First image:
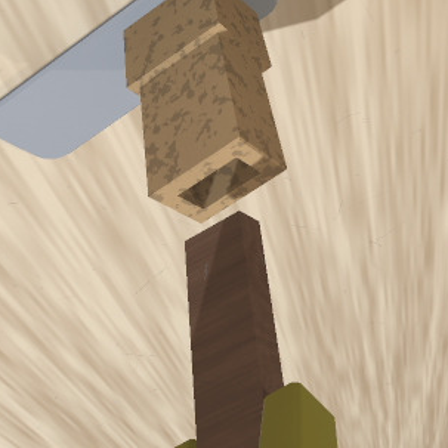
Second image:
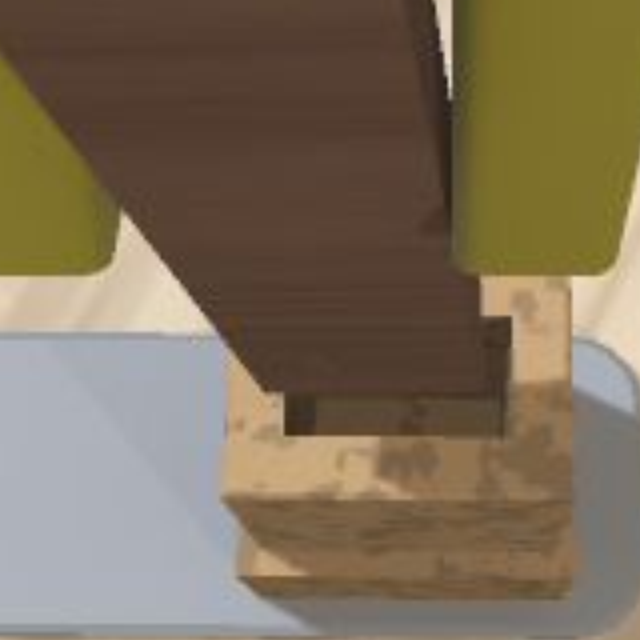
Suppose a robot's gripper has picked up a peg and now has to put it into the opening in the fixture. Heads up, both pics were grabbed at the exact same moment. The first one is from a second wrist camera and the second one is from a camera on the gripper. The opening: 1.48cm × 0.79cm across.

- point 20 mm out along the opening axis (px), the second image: (391, 302)
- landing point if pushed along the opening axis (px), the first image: (214, 187)
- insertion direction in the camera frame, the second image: [0.00, 0.37, 0.93]

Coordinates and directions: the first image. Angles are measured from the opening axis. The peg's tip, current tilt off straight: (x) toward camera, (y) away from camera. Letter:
x

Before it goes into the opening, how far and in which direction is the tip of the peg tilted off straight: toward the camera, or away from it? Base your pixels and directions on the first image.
1.8° toward the camera
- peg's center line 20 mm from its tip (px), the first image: (233, 339)

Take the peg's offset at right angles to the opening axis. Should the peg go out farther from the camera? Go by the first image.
No
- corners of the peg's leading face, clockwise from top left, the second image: (269, 295), (482, 291), (483, 392), (265, 394)
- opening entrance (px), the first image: (219, 184)
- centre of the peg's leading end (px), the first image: (222, 231)
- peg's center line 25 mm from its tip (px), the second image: (324, 226)
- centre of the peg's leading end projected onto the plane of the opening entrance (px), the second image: (379, 376)
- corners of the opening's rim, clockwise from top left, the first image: (177, 195), (236, 157), (261, 172), (203, 209)
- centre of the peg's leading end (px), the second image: (374, 342)
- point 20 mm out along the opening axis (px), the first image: (235, 277)
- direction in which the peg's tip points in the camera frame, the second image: [0.06, 0.37, 0.93]
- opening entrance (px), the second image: (399, 375)

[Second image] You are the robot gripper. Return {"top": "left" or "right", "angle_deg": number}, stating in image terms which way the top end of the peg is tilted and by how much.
{"top": "left", "angle_deg": 3.5}

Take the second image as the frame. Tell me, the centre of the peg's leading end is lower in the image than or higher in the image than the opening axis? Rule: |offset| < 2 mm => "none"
none
